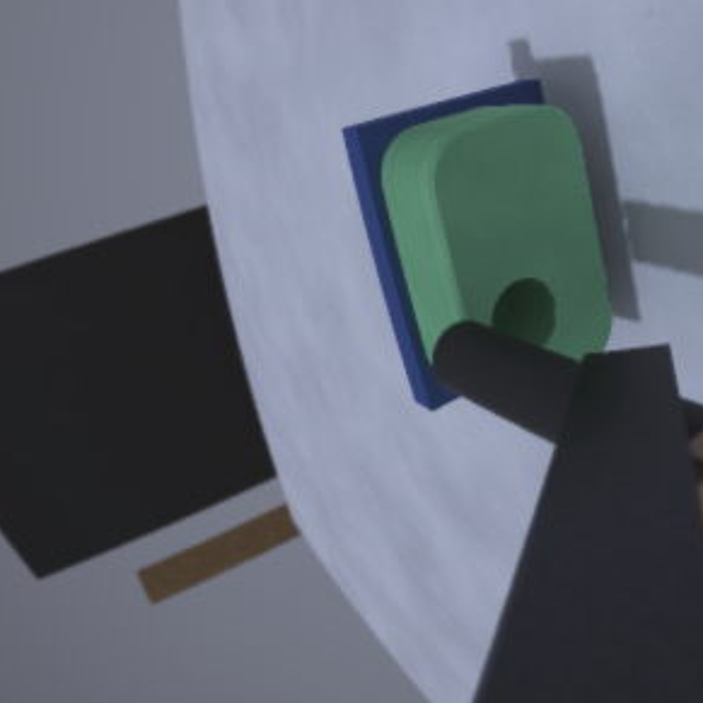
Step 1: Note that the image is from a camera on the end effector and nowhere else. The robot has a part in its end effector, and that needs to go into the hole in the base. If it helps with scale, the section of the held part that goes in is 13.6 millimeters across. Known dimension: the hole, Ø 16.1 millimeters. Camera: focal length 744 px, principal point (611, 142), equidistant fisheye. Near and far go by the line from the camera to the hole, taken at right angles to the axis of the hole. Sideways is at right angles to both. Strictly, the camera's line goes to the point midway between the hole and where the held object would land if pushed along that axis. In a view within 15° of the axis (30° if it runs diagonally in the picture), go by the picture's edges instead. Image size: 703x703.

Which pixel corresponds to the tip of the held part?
(463, 355)
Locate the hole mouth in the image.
(525, 318)
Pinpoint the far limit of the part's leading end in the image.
(490, 365)
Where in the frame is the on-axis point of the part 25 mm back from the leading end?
(554, 396)
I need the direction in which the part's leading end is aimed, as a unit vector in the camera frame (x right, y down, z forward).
[-0.71, -0.05, 0.70]
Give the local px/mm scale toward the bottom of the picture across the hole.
5.1
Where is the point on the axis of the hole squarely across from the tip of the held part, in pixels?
(530, 319)
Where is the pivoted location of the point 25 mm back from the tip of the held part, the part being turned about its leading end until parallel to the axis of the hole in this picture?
(550, 394)
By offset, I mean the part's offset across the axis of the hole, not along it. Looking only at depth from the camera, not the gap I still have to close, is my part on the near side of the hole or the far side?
It's on the near side.
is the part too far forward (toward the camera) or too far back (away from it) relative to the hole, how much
too far forward, 11.7 mm
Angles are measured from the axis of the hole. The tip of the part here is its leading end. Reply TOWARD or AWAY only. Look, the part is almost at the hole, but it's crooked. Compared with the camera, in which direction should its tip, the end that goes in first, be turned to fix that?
AWAY
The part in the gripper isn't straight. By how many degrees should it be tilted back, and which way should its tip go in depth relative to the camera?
2°, tip away from the camera
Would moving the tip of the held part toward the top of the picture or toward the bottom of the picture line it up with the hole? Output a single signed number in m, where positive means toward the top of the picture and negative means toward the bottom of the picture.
0.0109
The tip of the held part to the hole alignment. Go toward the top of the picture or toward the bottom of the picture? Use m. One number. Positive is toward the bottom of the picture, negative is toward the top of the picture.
-0.0109
